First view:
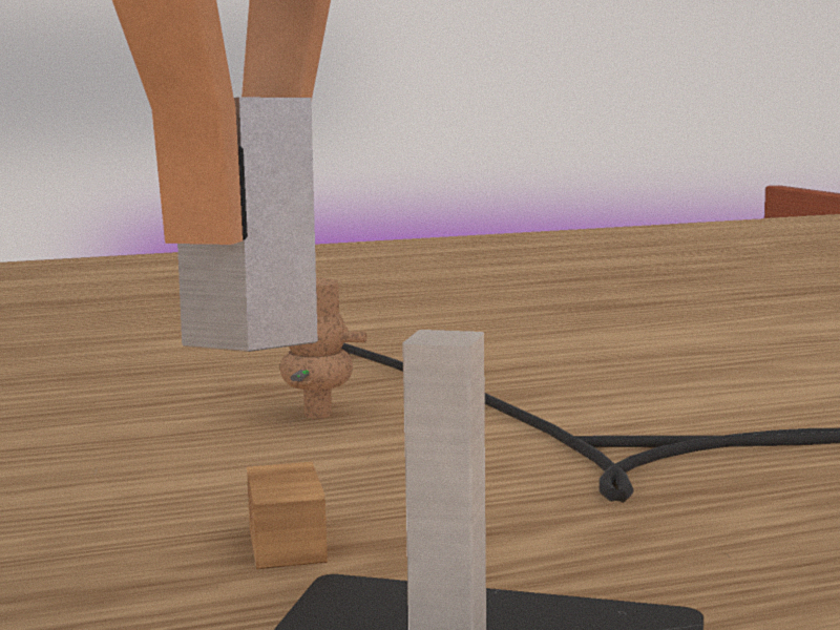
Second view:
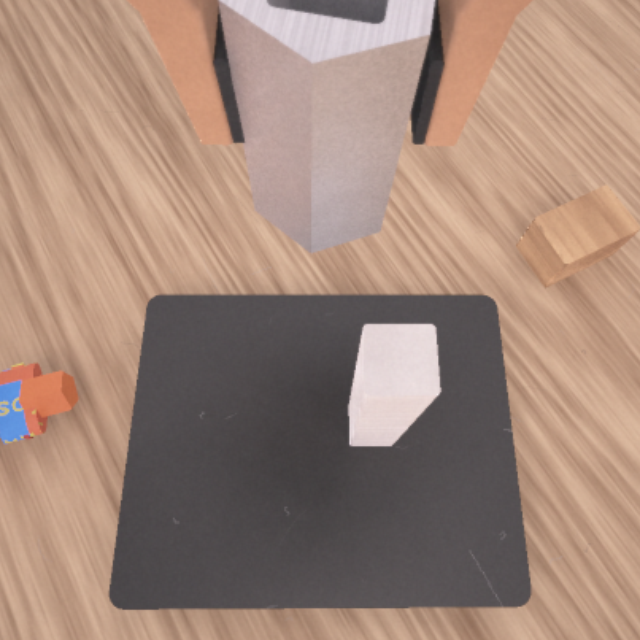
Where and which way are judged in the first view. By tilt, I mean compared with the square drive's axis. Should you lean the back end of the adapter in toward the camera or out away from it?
toward

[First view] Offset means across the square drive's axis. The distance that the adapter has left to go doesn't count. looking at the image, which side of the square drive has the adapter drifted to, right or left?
left

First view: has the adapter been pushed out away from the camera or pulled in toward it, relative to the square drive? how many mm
pulled in toward the camera, 2.4 mm

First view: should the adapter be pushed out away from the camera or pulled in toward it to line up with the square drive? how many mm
pushed out away from the camera, 2.4 mm
